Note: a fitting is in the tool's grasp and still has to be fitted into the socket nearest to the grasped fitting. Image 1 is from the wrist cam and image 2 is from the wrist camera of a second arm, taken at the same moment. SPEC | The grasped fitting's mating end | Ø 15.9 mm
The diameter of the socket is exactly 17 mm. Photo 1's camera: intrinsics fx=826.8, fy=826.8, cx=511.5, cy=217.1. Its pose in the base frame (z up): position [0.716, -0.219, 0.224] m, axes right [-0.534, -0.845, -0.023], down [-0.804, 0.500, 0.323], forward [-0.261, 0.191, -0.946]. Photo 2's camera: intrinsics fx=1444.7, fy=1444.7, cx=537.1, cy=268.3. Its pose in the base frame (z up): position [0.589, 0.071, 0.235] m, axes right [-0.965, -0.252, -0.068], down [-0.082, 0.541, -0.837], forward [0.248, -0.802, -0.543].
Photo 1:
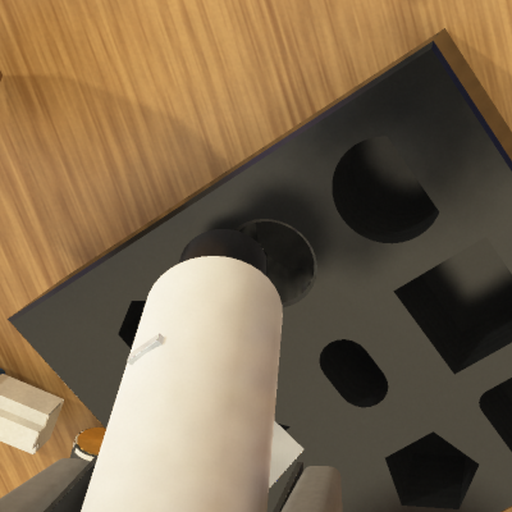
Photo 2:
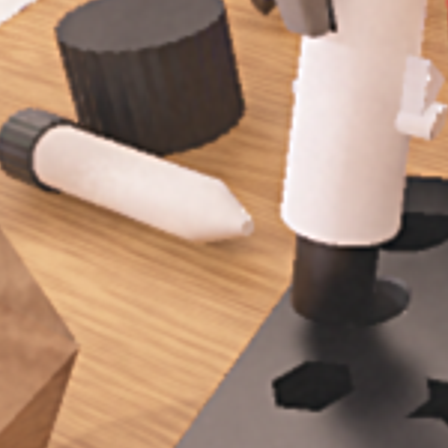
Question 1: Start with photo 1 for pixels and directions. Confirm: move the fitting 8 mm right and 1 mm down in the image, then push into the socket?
No. Tilt the fitting's rear end 14 degrees left and 5 degrees up in the image, pivoting on its leading end. Then make that move, and slide it straight in.
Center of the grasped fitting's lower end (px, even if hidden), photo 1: (224, 265)
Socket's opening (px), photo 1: (269, 264)
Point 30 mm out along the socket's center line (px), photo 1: (211, 336)
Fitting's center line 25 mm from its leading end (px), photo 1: (211, 333)
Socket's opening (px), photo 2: (365, 300)
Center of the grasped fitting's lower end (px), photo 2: (330, 305)
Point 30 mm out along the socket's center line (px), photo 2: (344, 166)
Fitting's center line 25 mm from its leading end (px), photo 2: (344, 188)
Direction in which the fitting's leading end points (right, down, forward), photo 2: [-0.17, 0.88, 0.44]
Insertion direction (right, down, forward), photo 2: [0.07, 0.84, 0.54]
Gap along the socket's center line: 2 mm
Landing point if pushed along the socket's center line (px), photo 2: (332, 315)
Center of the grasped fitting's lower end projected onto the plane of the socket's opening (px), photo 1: (228, 261)
